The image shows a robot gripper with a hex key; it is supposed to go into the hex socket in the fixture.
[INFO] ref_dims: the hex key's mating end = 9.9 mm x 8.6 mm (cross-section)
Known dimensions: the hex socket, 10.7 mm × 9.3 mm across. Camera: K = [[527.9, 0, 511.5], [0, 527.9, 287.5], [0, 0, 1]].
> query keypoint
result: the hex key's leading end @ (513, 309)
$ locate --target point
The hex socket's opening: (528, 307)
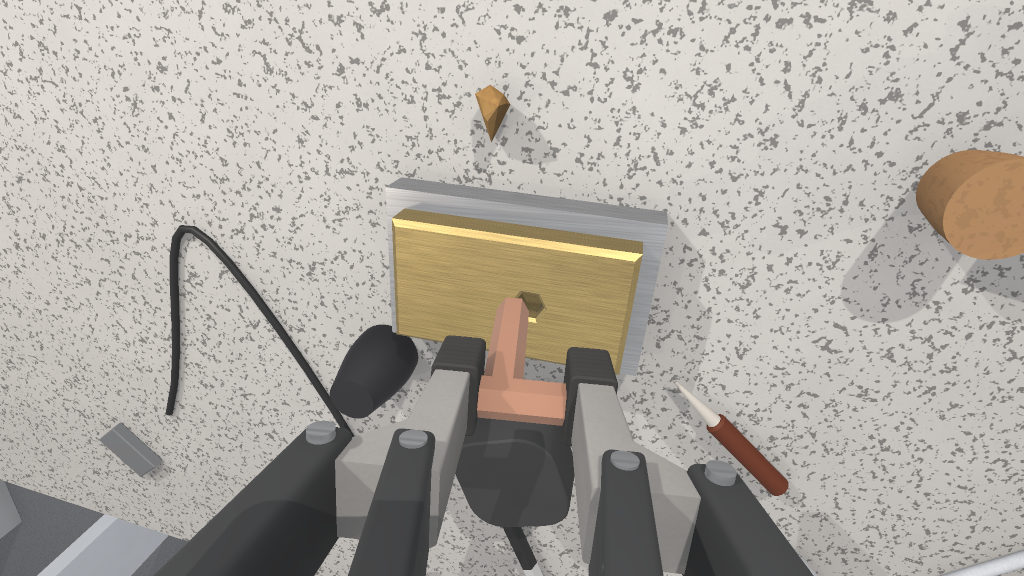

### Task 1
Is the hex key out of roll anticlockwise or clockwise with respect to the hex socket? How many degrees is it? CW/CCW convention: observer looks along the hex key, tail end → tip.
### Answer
0 degrees
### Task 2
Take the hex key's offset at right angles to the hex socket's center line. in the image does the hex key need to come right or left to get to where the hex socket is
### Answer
right
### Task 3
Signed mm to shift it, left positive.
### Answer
-4.2 mm
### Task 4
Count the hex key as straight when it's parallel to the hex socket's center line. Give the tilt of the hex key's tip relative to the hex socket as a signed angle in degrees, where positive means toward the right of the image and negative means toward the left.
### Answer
-8°
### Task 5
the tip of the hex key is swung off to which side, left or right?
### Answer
left
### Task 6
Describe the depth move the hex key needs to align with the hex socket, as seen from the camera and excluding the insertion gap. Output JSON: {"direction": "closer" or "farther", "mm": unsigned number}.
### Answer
{"direction": "farther", "mm": 7.3}
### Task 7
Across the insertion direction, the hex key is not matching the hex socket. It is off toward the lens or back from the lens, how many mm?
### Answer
Toward the lens, 7.3 mm.
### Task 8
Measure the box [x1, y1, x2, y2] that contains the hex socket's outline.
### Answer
[514, 294, 542, 319]
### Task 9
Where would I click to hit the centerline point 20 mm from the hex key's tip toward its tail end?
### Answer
(508, 344)
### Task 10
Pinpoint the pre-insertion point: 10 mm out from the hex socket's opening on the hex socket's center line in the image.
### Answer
(522, 321)
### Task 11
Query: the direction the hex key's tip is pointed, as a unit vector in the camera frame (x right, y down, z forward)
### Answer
[0.07, -0.45, 0.89]
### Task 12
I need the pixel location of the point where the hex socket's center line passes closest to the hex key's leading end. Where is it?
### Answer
(517, 332)
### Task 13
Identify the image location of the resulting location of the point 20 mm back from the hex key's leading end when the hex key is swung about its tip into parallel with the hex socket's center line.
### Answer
(497, 343)
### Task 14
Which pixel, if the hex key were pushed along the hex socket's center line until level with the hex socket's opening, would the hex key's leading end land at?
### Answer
(524, 284)
